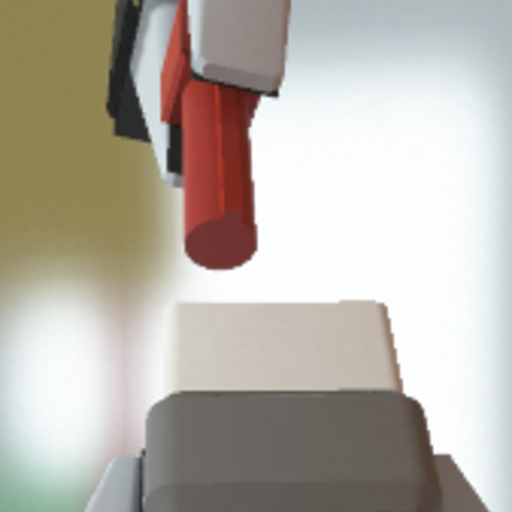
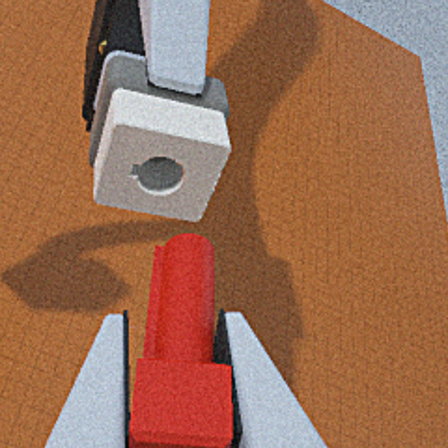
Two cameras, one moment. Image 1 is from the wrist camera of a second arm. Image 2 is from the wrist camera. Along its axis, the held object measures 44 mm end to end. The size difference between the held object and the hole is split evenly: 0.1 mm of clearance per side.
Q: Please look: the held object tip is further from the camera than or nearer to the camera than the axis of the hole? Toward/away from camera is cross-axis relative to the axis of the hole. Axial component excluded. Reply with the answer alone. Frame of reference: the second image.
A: nearer
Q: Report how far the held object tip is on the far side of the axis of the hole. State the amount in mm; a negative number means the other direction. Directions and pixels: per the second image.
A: -3.7
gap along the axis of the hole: 28.4 mm
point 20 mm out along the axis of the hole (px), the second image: [165, 238]
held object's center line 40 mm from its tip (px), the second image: [178, 441]
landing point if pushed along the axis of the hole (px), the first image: [226, 404]
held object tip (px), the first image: [221, 245]
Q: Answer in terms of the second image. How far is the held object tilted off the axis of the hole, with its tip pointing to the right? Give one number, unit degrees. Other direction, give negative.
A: 7
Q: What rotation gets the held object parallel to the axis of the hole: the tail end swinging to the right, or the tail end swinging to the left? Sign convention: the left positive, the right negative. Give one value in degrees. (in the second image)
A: -7
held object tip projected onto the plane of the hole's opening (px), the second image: [178, 161]
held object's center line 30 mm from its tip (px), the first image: [215, 99]
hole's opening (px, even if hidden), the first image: [271, 386]
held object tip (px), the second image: [189, 253]
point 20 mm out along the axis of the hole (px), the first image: [262, 270]
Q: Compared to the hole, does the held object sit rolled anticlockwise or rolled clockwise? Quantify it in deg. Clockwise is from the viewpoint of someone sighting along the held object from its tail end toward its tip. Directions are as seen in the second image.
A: anticlockwise, 14 deg
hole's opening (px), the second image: [160, 176]
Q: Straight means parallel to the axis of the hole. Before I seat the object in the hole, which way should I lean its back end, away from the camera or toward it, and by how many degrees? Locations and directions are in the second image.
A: Away from the camera, by 3 degrees.
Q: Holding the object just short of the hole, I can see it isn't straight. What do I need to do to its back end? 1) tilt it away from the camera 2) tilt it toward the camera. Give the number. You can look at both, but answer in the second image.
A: 1
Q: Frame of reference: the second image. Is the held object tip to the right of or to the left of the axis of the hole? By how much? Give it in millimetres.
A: right, 4.4 mm
